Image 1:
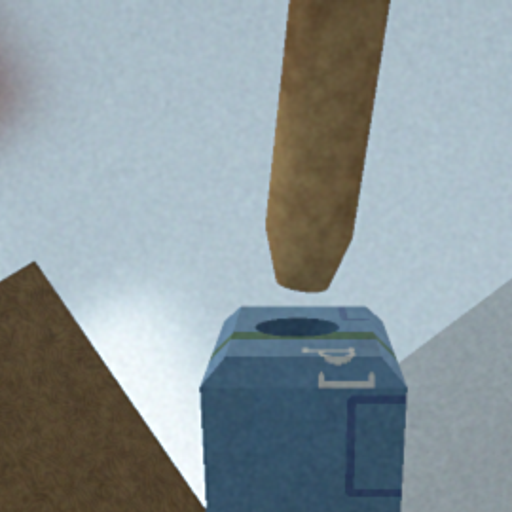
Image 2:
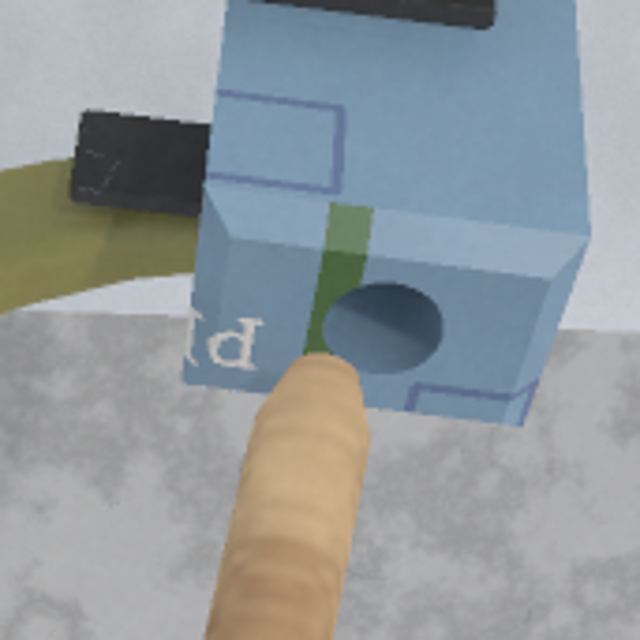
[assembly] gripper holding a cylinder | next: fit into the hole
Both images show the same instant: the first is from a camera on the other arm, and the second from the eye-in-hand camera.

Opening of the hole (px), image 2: (383, 330)
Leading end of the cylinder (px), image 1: (302, 284)
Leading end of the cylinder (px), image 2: (323, 377)
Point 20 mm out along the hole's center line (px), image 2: (377, 522)
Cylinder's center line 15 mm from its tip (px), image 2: (289, 538)
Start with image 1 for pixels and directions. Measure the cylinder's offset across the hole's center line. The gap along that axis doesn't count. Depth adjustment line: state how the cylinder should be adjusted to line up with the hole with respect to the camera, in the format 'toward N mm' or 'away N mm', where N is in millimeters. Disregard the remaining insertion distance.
away 4.5 mm
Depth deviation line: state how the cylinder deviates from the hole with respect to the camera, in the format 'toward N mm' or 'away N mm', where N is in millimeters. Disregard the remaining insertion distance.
toward 4.5 mm
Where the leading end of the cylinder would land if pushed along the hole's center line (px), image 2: (326, 328)
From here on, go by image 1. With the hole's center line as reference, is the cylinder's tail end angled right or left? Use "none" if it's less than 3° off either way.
Right
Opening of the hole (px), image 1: (297, 326)
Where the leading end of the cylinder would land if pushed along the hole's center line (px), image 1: (302, 336)
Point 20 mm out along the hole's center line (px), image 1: (296, 131)
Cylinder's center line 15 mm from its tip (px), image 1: (322, 129)
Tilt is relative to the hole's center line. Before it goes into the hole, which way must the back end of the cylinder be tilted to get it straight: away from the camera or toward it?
The back end must be tilted 6° away from the camera.
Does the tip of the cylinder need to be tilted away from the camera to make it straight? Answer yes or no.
no
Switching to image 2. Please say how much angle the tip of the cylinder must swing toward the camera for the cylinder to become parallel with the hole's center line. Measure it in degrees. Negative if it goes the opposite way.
-7
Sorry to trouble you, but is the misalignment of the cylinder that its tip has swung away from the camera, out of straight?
No
